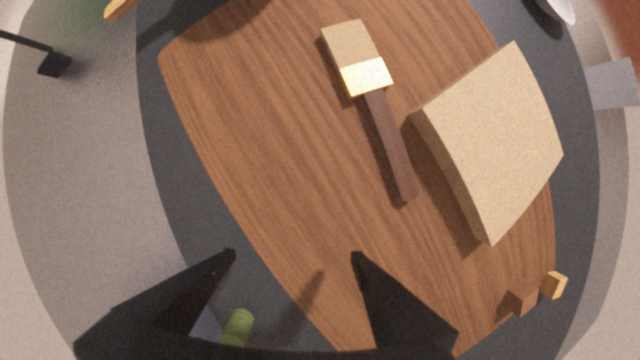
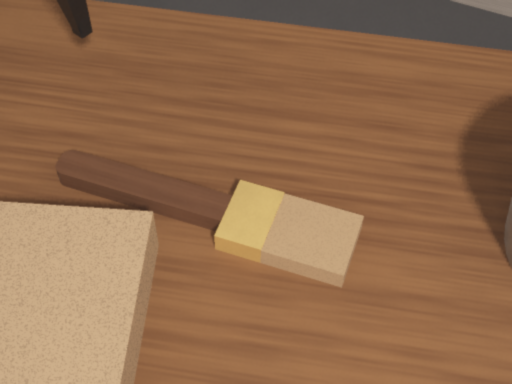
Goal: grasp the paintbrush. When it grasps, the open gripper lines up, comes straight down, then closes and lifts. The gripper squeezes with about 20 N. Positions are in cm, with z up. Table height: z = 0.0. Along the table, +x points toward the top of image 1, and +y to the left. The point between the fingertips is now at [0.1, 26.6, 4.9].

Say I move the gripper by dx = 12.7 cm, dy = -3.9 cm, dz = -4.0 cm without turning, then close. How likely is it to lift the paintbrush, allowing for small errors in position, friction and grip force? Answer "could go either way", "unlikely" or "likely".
likely

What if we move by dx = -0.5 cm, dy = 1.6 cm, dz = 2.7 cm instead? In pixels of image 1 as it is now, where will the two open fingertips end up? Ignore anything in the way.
[202, 275] and [330, 283]

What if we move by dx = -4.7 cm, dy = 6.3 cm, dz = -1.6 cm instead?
[187, 285] and [271, 295]
